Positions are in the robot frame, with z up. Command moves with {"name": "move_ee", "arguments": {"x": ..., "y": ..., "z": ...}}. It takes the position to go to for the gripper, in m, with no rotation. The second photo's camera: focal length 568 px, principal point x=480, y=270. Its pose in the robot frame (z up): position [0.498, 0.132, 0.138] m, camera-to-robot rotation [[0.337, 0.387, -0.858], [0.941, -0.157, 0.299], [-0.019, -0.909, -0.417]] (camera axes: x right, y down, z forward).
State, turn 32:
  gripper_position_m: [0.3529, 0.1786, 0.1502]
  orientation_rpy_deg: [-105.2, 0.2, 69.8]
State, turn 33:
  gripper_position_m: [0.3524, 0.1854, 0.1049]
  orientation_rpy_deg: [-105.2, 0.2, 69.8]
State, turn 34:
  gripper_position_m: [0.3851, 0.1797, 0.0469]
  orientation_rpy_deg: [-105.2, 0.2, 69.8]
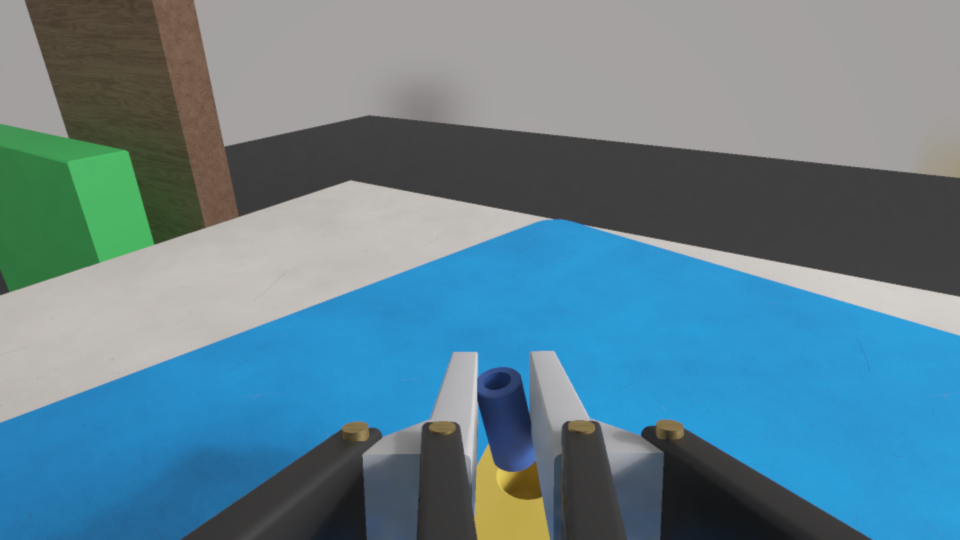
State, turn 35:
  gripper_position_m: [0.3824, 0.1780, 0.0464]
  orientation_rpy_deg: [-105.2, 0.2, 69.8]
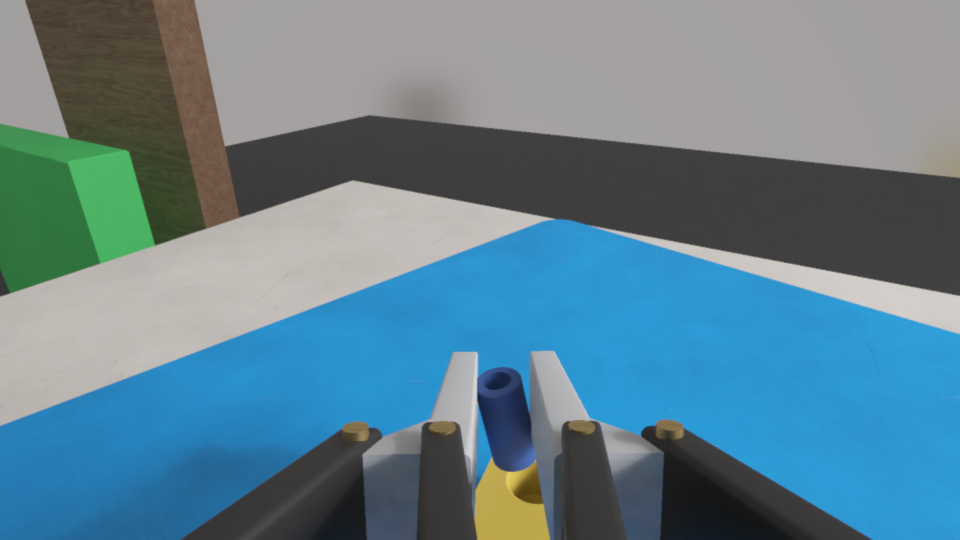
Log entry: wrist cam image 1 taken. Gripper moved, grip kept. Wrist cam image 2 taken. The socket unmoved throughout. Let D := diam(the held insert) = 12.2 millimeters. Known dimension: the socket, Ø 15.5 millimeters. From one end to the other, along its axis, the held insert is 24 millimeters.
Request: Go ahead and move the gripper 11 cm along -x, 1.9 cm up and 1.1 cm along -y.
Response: {"name": "move_ee", "arguments": {"x": 0.2724, "y": 0.1670, "z": 0.0654}}
